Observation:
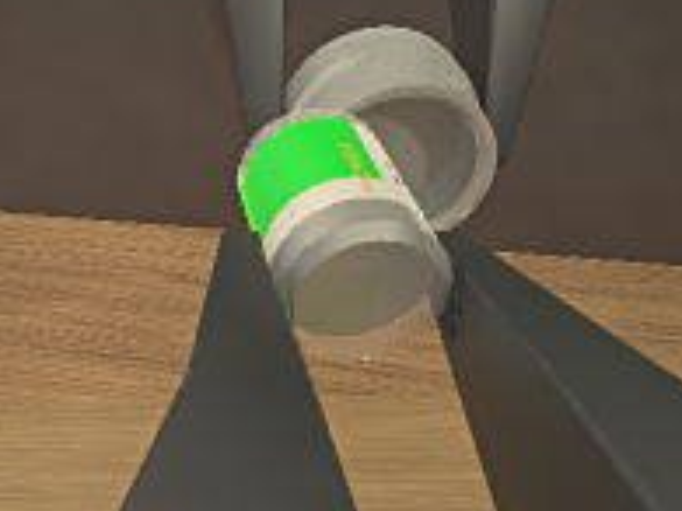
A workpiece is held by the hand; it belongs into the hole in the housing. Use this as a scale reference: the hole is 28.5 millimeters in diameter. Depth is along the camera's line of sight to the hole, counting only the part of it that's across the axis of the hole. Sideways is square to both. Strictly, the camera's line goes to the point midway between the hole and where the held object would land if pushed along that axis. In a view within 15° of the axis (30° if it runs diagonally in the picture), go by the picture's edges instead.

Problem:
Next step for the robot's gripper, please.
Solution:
Tilt the workpiece's back end 3° left, pivoting on its leading end. Shift the workpiece 14.5 mm right and 9.1 mm away from the camera. Then push it straight in.
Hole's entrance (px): (400, 172)
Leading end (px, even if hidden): (307, 167)
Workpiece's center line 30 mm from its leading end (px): (350, 264)
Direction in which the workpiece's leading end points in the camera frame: [-0.06, -0.55, 0.83]
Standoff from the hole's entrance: 0.6 mm
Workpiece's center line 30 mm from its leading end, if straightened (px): (342, 267)
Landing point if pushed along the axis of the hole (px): (306, 165)
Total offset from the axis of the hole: 17.2 mm
